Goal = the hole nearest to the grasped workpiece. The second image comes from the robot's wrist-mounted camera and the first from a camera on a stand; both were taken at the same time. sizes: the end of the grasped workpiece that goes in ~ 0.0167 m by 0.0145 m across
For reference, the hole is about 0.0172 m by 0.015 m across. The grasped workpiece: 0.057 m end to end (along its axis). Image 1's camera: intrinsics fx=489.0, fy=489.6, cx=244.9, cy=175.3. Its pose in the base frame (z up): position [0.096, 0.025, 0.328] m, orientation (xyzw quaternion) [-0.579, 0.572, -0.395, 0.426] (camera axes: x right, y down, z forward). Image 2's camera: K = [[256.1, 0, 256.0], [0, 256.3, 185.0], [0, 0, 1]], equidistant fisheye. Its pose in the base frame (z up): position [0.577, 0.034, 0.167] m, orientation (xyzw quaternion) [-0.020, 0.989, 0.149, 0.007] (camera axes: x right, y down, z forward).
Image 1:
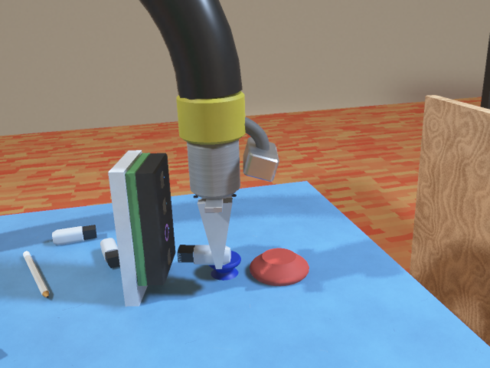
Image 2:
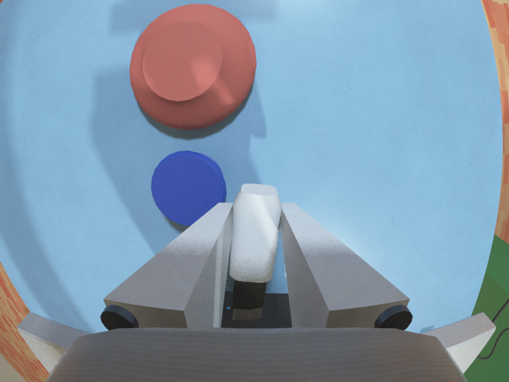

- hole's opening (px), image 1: (169, 257)
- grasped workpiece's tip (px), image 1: (178, 254)
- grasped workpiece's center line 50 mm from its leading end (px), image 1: (223, 255)
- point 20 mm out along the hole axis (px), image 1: (186, 257)
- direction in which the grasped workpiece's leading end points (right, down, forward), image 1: [-1.00, 0.00, 0.09]
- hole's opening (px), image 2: (247, 309)
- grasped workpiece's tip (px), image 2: (248, 298)
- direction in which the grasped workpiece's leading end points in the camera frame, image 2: [-0.09, 0.95, 0.29]
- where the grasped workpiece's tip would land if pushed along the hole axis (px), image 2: (247, 313)
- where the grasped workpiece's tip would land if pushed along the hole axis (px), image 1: (168, 254)

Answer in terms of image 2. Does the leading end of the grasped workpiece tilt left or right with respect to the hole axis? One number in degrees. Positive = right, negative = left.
-3

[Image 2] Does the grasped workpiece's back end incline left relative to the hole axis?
no

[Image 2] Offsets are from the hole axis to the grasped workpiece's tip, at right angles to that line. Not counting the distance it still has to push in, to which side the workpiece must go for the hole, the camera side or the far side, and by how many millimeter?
To the far side, 3 mm.

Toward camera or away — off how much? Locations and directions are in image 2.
3 mm toward the camera.

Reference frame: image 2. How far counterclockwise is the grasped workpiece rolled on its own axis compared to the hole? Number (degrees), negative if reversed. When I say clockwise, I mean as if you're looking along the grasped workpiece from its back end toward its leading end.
1

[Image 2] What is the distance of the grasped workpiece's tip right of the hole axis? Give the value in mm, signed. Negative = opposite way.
0
